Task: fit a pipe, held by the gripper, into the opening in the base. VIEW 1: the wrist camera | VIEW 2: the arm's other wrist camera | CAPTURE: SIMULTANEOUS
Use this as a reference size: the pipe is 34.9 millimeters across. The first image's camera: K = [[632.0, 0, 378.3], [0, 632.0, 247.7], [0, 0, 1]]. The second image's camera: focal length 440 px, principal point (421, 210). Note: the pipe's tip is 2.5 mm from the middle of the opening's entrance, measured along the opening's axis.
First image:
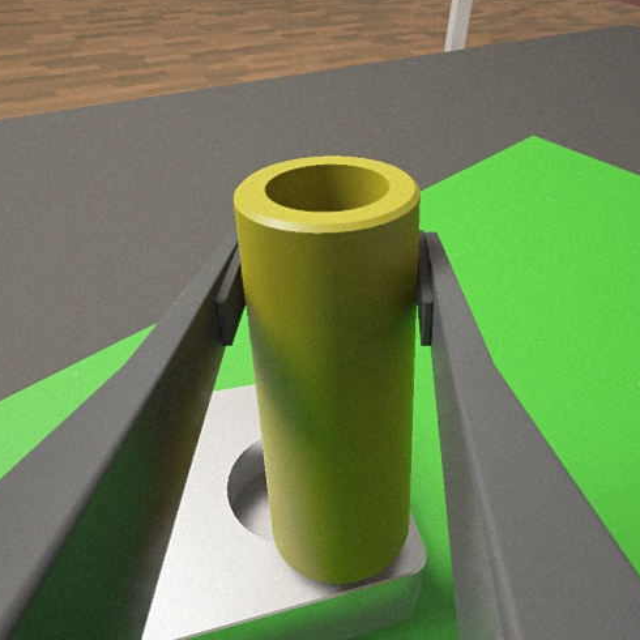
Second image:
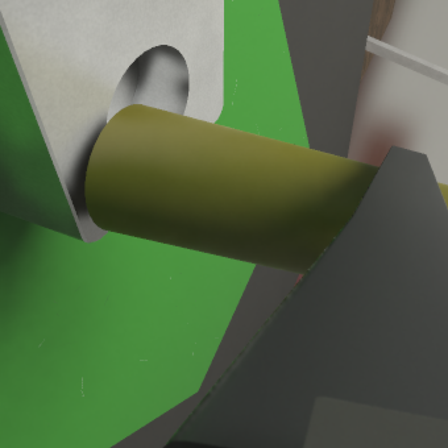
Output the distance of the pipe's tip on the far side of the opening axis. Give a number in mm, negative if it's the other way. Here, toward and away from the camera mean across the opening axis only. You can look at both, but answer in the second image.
-3.5
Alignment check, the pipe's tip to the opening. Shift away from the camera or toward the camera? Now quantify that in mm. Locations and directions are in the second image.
away, 3.5 mm
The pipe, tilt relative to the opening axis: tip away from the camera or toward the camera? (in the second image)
toward
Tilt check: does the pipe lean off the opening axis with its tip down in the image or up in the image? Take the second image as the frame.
down
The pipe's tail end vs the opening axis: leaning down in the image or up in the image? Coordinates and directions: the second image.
up
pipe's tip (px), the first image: (341, 519)
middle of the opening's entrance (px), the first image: (294, 482)
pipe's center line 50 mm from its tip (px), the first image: (334, 364)
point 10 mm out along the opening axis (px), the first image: (294, 458)
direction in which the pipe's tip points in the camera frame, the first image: [0.00, 0.88, 0.47]
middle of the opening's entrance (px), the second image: (152, 108)
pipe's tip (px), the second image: (128, 168)
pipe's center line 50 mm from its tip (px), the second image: (312, 213)
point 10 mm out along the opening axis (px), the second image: (187, 121)
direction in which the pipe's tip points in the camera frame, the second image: [-0.96, -0.24, -0.13]
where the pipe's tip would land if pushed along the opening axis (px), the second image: (119, 164)
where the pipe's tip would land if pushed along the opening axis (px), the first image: (340, 525)
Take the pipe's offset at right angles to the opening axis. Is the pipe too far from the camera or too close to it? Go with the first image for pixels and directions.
Too close to the camera, by 12.3 mm.
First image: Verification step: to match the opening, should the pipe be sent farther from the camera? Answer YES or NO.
YES
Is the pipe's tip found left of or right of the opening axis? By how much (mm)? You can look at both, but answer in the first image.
right, 13.2 mm
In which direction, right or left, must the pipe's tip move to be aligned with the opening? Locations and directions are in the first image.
left
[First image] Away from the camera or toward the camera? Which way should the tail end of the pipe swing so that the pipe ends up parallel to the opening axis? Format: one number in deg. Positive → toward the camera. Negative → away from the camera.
5
